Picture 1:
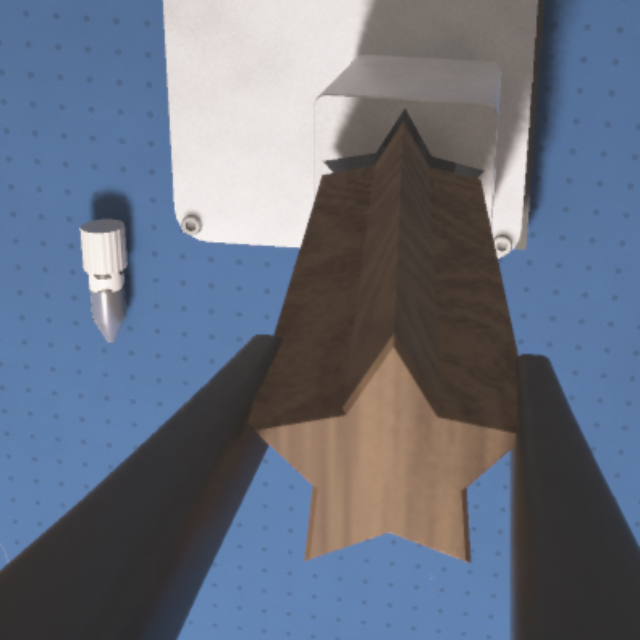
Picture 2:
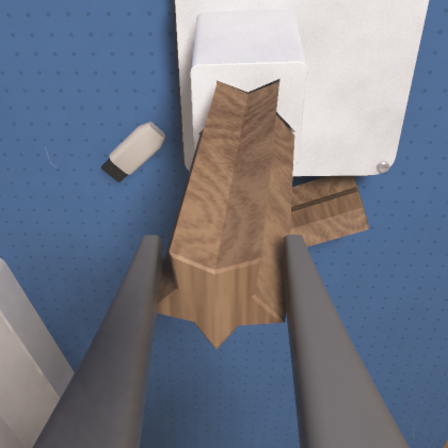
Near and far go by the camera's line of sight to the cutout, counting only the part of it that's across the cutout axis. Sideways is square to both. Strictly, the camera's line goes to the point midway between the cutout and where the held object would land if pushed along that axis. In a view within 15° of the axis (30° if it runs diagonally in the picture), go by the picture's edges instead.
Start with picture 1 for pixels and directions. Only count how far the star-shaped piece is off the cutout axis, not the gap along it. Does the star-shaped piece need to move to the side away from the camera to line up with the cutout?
No
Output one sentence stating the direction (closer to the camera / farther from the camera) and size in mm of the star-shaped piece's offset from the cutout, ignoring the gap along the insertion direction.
The star-shaped piece is 1.3 mm farther from the camera.
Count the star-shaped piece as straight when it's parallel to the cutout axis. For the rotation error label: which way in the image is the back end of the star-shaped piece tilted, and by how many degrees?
Right, 6°
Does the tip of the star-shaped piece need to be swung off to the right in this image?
Yes.
